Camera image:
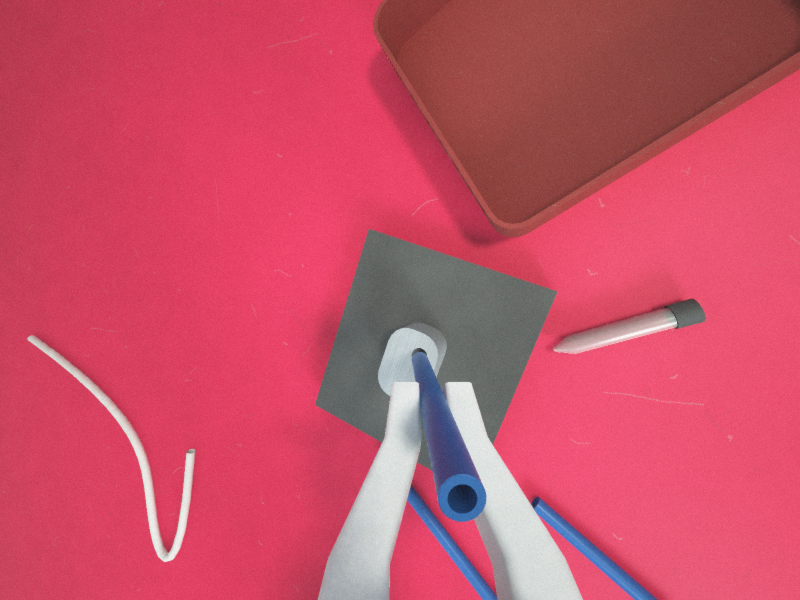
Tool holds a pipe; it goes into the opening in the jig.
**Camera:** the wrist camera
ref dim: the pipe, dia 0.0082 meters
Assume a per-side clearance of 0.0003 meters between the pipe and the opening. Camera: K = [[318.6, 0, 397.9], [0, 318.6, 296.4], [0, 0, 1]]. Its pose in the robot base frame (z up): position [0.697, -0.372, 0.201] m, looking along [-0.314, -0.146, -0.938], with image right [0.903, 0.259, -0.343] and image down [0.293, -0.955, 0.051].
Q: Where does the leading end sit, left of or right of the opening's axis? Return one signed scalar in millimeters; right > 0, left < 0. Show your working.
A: Leading end at (419, 360), opening at (419, 356)
Gap along the axis ≈ 12.2 mm
Pushed straight in, it lands at (426, 354)
Its miss has a component of 6.9 px right
Scale that way ≈ 1.81 px/mm
Offset = 6.9 / 1.81 = 3.8 mm
=> 3.8

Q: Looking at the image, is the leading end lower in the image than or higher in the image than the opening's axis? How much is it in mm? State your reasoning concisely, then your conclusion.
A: Leading end at (419, 360), opening at (419, 356)
Gap along the axis ≈ 12.2 mm
Pushed straight in, it lands at (426, 354)
Its miss has a component of 2.0 px up in the image
Scale that way ≈ 1.85 px/mm
Offset = 2.0 / 1.85 = 1.1 mm
=> higher, 1.1 mm

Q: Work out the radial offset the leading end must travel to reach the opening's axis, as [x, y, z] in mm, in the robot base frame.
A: [-3.4, -2.1, 0.0]

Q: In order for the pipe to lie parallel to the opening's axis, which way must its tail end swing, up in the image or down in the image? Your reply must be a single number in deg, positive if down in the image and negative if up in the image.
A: 2

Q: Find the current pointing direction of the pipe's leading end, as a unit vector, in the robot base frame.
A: [-0.32, -0.13, -0.94]

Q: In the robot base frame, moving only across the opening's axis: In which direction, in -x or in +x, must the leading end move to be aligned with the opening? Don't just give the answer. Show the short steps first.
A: Move right ≈ -3.8 mm, along [0.96, 0.28, 0.00]
Move down in the image ≈ 1.1 mm, along [0.28, -0.96, 0.00]
x: -3.8 × 0.96 + 1.1 × 0.28 = -3.3 mm
=> -x

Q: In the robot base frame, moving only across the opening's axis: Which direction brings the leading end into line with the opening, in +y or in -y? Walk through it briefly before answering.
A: Move right ≈ -3.8 mm, along [0.96, 0.28, 0.00]
Move down in the image ≈ 1.1 mm, along [0.28, -0.96, 0.00]
y: -3.8 × 0.28 + 1.1 × -0.96 = -2.1 mm
=> -y

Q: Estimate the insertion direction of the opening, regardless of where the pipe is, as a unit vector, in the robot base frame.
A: [0.00, 0.00, -1.00]

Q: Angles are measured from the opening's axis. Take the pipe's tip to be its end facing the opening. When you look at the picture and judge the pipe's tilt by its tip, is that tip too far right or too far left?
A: The tip is too far left.

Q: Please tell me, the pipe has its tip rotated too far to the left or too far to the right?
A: Too far to the left.

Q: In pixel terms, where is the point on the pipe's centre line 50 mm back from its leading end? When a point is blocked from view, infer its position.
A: (429, 392)

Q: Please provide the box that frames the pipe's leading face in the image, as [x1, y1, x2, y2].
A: [411, 351, 428, 368]

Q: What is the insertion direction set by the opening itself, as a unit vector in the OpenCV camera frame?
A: [0.34, -0.05, 0.94]

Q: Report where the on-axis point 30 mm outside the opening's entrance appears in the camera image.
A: (400, 371)

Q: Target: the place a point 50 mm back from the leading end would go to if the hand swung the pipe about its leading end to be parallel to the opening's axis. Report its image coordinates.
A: (380, 393)

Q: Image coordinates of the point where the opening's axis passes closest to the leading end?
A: (412, 361)
